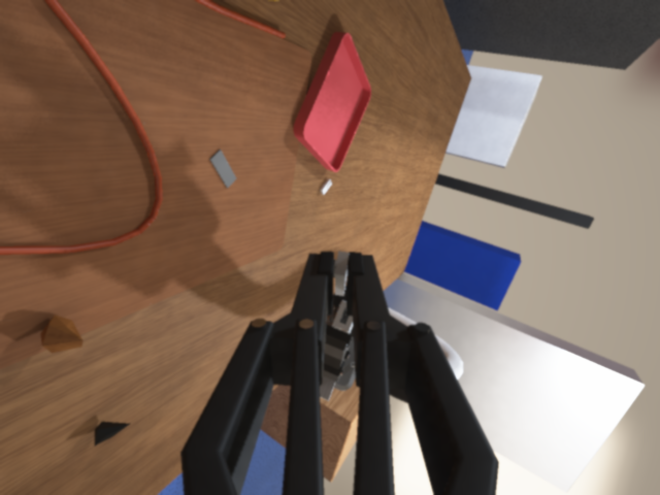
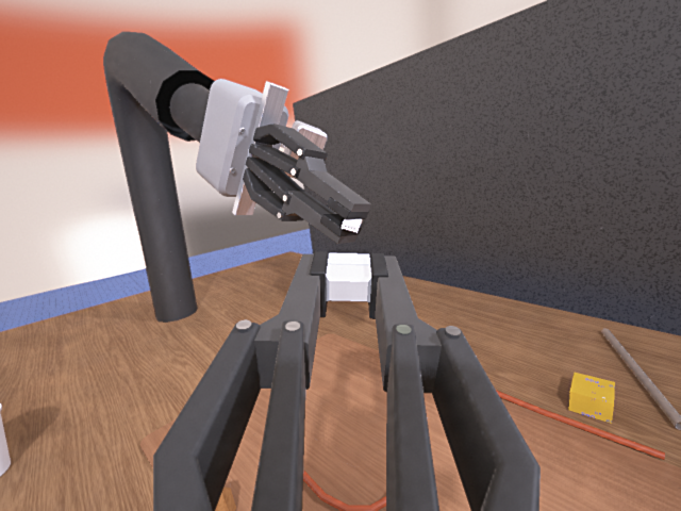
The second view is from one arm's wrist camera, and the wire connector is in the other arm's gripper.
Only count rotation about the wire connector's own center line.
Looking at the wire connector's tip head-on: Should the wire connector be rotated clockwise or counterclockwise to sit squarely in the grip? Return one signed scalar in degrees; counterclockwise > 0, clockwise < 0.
-7.4
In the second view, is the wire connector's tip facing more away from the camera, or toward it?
toward
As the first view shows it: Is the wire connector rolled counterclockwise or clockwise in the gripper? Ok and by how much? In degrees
7.4° clockwise
